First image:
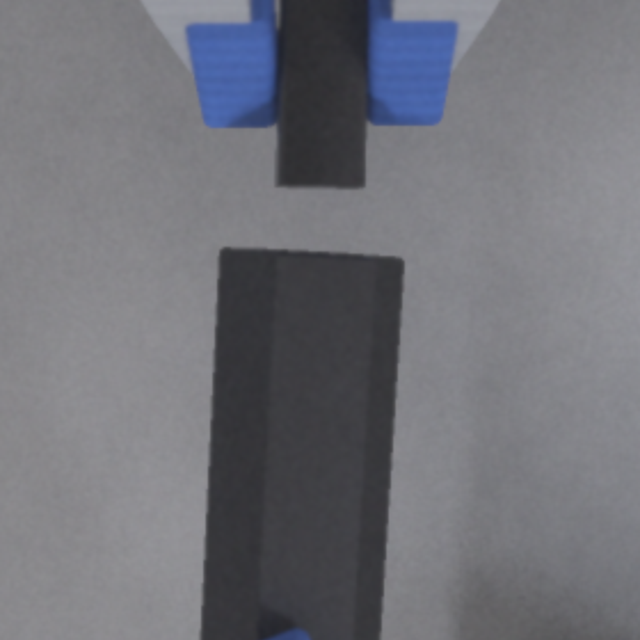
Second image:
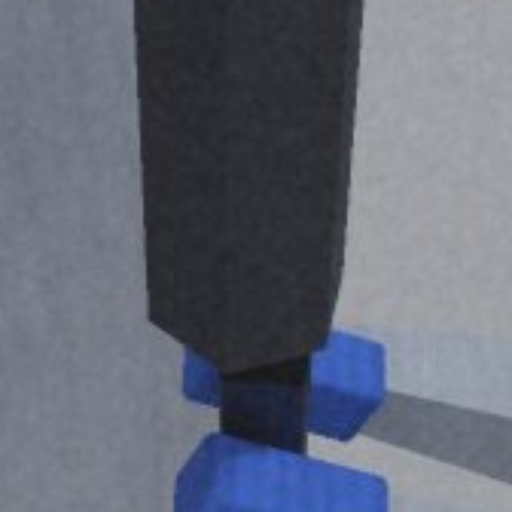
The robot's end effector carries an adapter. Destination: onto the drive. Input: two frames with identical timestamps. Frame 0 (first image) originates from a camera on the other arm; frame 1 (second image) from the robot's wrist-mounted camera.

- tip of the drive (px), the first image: [319, 187]
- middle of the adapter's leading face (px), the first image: [313, 252]
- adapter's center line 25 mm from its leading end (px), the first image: [295, 571]
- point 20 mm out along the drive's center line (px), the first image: [313, 450]
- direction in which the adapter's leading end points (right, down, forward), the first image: [0.06, -0.99, -0.10]
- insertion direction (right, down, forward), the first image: [0.02, -0.99, -0.11]
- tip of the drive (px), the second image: [266, 348]
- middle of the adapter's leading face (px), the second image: [246, 300]
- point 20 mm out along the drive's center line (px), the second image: [269, 148]
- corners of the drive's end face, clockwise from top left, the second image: [228, 311], [314, 318], [306, 387], [217, 379]
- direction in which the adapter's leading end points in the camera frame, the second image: [0.00, 0.67, 0.75]
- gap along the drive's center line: 4.9 mm
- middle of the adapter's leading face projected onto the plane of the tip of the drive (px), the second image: [246, 344]
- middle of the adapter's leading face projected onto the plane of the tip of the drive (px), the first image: [314, 188]
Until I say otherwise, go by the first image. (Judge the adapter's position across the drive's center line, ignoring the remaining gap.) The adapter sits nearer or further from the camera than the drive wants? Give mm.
Further, 1.5 mm.
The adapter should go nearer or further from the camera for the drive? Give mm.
Nearer, 1.5 mm.
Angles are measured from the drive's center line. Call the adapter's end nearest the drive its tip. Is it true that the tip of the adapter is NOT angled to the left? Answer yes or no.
yes
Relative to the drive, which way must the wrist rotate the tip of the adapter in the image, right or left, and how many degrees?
Left, 2.1 degrees
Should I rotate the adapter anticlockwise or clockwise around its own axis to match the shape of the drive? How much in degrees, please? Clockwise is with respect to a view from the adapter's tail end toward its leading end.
clockwise, 24.6°
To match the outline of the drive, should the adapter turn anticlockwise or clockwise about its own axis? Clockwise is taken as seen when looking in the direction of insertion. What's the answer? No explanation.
clockwise
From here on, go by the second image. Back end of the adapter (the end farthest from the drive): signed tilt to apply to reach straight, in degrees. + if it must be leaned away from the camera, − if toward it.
-2.1°
